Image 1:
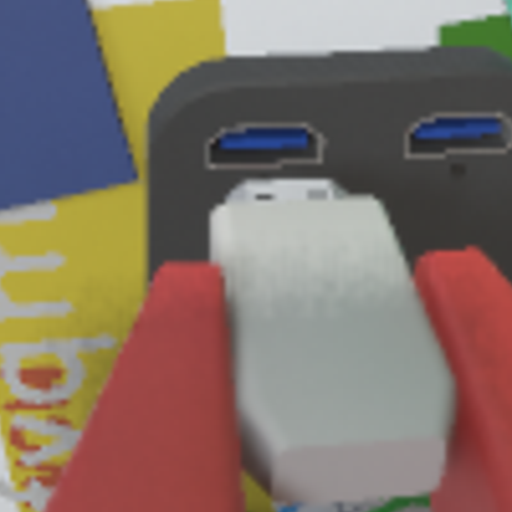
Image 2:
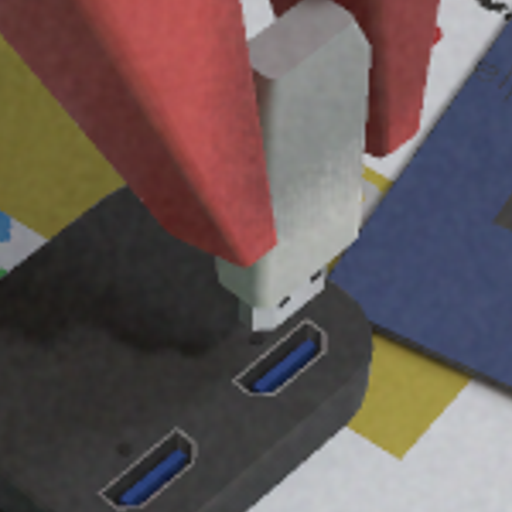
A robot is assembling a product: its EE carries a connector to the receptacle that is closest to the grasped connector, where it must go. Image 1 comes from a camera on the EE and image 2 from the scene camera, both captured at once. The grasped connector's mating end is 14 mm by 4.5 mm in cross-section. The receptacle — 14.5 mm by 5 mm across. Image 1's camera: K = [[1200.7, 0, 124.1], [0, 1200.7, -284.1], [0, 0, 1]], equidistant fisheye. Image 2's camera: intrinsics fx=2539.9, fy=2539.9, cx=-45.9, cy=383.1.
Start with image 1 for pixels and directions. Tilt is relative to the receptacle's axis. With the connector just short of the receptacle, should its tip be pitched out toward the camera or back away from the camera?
Back away from the camera
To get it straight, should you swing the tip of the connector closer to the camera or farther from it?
farther
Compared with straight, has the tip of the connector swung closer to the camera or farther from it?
closer
